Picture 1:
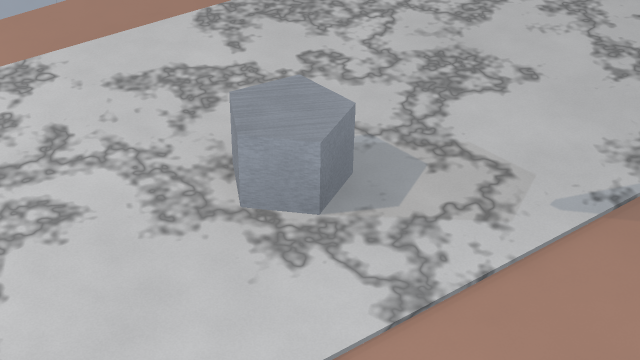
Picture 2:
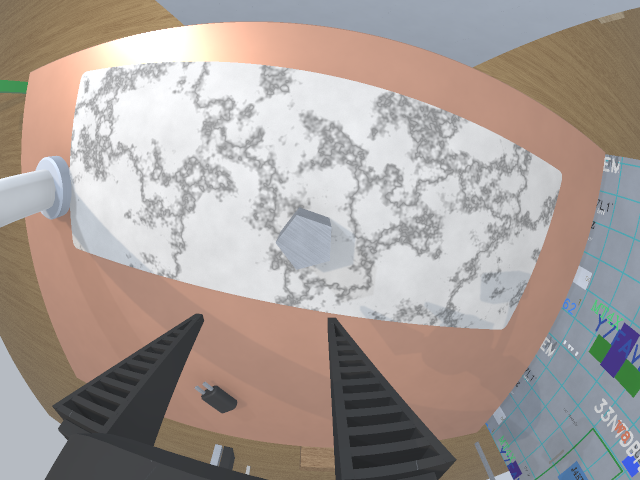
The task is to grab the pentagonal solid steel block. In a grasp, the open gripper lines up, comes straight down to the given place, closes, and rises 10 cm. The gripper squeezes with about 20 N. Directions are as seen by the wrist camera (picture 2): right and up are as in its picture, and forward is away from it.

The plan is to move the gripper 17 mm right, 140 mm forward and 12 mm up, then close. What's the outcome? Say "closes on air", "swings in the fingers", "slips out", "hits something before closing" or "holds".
closes on air
